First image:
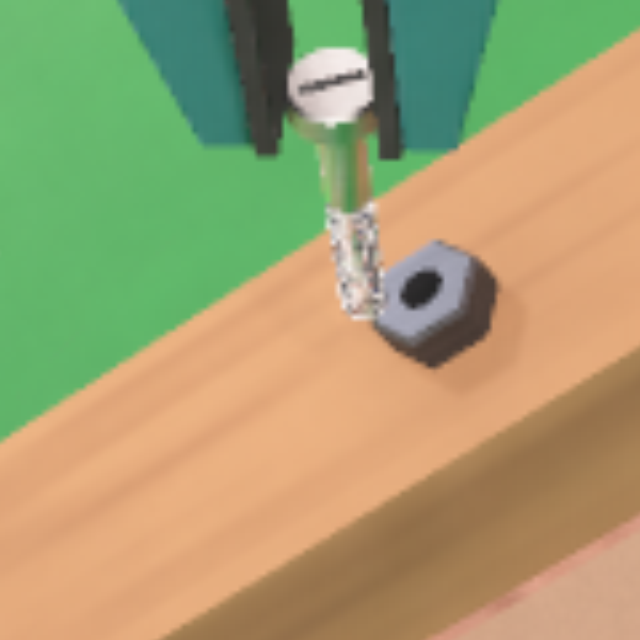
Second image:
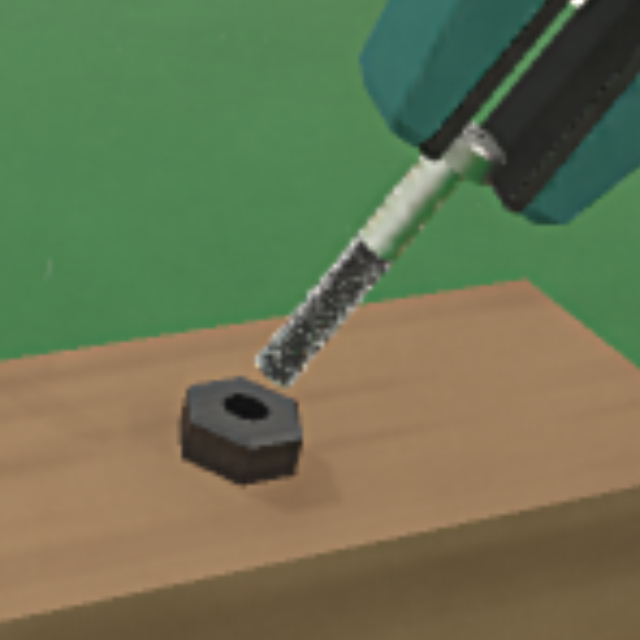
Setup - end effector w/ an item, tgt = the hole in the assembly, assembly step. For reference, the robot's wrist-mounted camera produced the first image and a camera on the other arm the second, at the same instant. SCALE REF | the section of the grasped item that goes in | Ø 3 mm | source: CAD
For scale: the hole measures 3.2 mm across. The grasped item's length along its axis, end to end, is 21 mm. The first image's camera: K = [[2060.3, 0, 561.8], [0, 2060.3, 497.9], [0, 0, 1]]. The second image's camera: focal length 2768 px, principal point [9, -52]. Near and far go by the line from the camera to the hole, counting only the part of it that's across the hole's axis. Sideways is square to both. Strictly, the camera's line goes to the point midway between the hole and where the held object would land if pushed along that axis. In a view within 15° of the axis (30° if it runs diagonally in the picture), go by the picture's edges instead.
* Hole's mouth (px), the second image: [246, 407]
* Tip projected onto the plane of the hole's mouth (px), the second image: [254, 447]

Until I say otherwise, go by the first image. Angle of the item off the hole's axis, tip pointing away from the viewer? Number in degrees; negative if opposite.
17

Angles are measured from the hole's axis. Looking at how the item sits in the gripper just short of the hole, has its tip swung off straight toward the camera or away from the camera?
Its tip has swung 17° away from the camera.
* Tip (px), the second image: [271, 373]

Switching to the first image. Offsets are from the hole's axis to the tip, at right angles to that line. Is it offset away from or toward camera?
Toward

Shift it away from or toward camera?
Away

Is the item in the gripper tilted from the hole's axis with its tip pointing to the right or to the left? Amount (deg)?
Left, 21°
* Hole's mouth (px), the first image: [421, 288]

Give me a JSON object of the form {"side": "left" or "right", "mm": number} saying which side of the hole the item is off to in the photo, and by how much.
{"side": "left", "mm": 3.4}
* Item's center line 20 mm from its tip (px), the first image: [334, 91]
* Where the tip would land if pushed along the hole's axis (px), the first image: [408, 349]
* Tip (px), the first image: [364, 303]
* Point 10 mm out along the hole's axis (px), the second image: [276, 278]
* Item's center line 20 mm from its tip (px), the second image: [464, 141]
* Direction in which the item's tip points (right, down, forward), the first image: [0.00, 0.52, 0.86]

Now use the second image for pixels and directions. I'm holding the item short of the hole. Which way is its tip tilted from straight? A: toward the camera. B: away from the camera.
A

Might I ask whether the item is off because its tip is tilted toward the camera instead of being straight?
Yes
